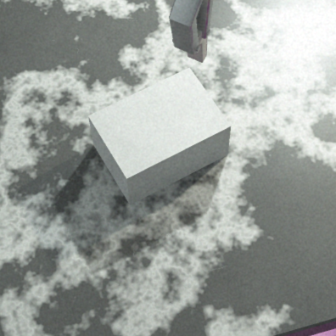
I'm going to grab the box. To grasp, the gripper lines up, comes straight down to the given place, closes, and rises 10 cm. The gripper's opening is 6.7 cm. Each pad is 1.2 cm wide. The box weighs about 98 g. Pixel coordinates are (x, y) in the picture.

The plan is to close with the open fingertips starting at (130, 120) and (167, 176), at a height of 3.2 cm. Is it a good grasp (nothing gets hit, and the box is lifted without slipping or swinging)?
No.
